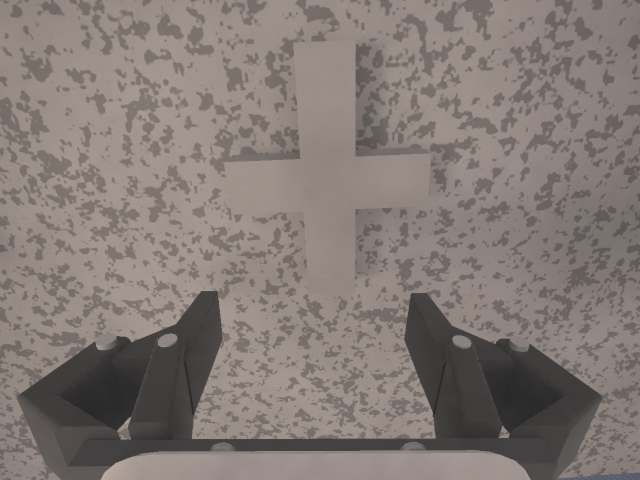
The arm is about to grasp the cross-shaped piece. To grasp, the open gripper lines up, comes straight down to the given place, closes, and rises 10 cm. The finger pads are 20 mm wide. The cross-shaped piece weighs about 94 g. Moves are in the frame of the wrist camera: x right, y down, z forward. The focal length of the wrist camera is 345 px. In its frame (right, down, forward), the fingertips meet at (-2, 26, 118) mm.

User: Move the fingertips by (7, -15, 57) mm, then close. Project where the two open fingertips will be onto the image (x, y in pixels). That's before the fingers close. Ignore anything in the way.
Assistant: (267, 261) and (393, 263)

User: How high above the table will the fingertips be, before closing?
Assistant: 30 mm

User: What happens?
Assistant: The fingers miss it, and close on air.

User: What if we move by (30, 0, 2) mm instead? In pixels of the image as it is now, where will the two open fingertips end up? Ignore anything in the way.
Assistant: (308, 314) and (490, 315)
